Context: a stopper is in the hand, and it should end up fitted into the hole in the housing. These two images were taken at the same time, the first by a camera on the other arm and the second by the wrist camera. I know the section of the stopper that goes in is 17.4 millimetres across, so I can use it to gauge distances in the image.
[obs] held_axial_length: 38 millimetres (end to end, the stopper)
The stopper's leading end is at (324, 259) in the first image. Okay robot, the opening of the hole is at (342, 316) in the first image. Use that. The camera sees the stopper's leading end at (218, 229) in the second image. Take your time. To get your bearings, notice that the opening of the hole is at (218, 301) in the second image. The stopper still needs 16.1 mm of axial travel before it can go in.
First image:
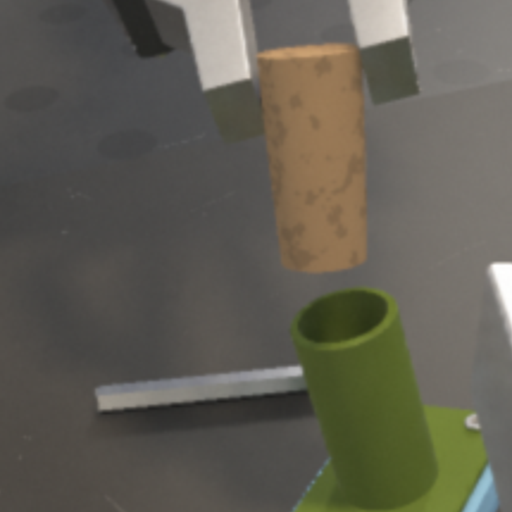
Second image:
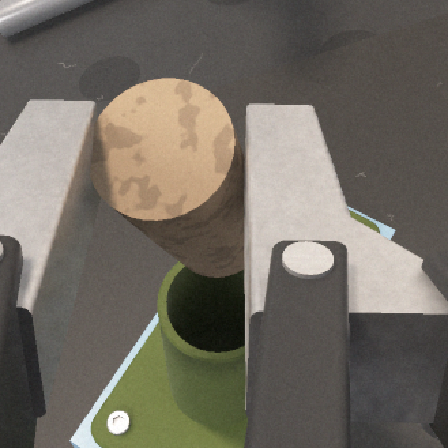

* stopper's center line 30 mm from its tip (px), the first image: (312, 96)
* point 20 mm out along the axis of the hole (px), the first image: (317, 227)
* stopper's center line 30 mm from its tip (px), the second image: (175, 168)
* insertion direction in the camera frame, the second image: [-0.02, 0.57, 0.82]
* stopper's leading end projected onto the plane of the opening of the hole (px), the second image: (218, 271)
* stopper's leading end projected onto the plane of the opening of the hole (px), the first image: (344, 331)
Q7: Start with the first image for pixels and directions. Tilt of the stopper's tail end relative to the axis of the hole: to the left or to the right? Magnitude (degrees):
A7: right, 11 degrees
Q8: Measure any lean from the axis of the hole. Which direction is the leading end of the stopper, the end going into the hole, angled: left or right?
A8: left
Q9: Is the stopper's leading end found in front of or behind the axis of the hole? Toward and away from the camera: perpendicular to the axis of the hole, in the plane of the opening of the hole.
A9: in front
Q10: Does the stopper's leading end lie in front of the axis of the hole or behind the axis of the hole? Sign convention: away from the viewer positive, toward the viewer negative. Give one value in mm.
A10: -6
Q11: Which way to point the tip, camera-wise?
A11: Away from the camera.
